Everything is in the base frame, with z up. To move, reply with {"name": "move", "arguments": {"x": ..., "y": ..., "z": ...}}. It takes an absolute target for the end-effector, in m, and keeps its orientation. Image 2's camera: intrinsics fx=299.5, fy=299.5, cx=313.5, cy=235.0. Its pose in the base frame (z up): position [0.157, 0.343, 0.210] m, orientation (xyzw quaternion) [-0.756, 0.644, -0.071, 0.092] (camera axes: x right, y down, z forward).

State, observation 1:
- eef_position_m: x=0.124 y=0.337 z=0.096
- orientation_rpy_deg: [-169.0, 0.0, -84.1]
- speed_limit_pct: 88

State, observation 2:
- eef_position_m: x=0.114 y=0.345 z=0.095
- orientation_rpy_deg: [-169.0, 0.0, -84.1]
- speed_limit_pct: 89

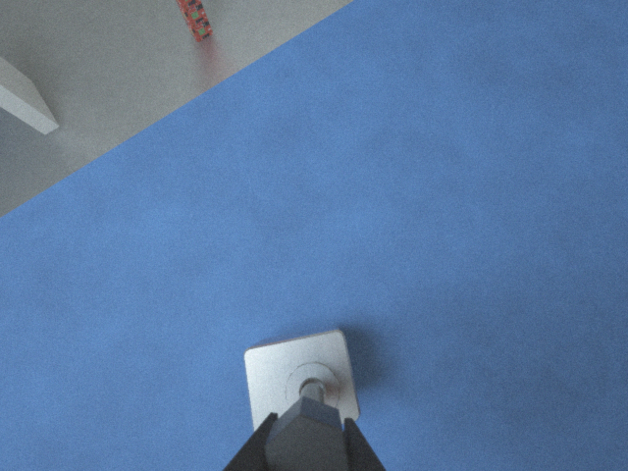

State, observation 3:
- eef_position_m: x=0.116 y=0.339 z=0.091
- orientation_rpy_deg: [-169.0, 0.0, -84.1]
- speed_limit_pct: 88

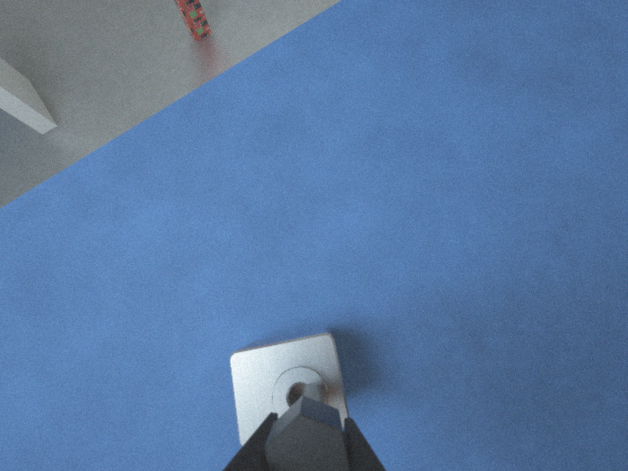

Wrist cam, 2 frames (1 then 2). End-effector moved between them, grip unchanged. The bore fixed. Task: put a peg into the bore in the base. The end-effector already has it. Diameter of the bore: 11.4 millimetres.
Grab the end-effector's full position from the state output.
x=0.116 y=0.339 z=0.091

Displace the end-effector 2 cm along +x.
{"name": "move", "arguments": {"x": 0.136, "y": 0.339, "z": 0.091}}

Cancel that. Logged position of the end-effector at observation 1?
x=0.124 y=0.337 z=0.096
